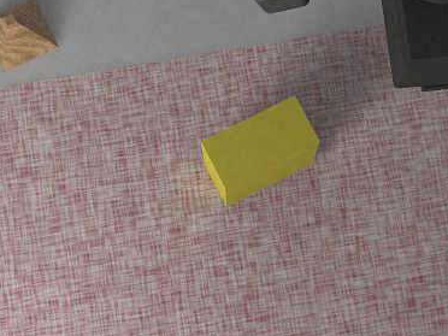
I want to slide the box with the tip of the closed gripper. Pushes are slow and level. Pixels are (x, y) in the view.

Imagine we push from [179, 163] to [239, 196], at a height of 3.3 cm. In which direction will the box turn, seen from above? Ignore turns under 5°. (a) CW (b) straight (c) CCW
c
